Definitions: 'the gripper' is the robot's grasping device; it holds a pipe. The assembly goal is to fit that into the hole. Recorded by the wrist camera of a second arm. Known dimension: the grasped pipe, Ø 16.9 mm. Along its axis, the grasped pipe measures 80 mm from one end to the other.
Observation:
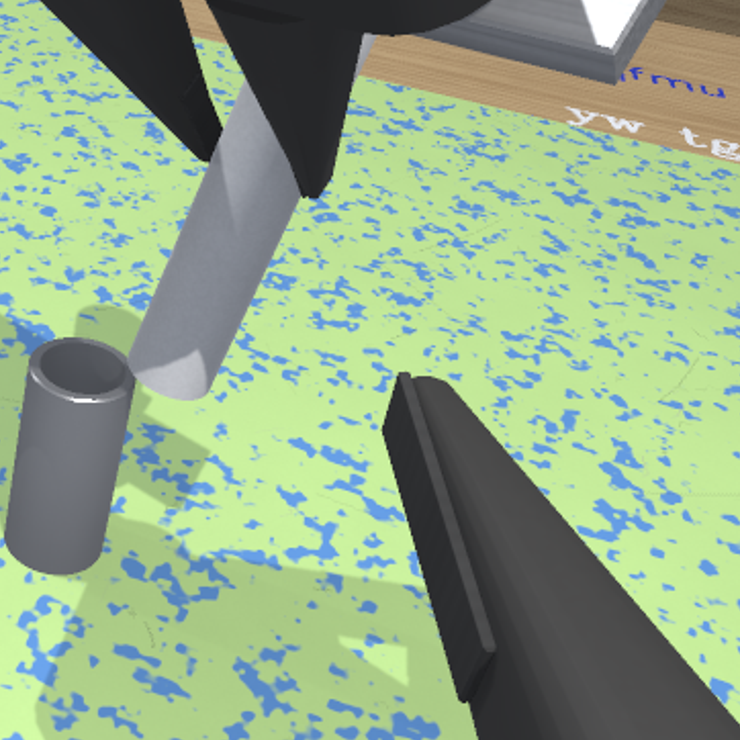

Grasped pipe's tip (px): [168, 372]
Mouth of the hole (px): [82, 367]
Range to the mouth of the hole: 26.2 cm
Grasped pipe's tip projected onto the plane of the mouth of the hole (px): [164, 393]

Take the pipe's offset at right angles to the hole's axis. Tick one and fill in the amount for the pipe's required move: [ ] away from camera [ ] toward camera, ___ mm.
Away from camera, 3 mm

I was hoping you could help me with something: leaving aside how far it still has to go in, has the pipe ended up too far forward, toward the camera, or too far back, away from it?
forward

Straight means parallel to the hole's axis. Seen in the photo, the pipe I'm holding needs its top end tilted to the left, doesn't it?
Yes

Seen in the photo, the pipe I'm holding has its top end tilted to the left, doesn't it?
No

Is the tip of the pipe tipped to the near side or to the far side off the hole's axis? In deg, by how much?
Near side, 2°

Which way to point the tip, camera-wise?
Away from the camera.
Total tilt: 10°
